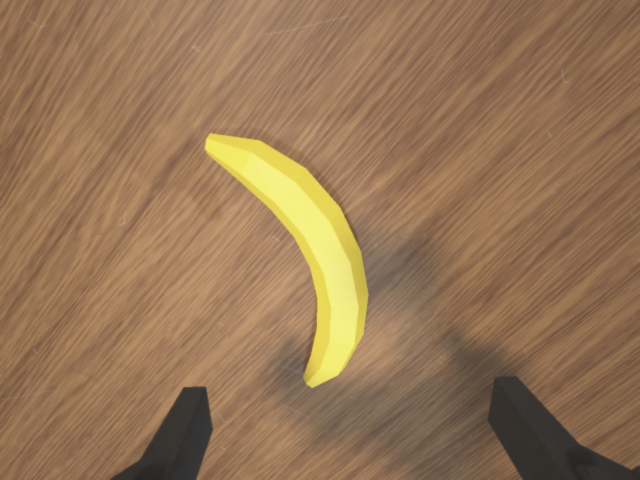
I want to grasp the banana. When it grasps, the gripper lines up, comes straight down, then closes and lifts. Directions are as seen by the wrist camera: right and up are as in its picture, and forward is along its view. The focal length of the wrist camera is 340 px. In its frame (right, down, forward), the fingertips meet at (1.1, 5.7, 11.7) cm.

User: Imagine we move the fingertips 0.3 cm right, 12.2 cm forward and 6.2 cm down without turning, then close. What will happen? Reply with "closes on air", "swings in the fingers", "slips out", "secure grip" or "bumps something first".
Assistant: closes on air

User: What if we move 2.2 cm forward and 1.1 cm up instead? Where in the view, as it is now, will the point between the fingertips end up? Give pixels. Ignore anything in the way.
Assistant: (346, 352)

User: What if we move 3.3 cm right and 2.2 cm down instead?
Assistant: (446, 468)

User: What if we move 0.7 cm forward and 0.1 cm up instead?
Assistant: (349, 392)

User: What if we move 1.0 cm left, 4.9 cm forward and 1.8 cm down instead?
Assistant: (321, 393)
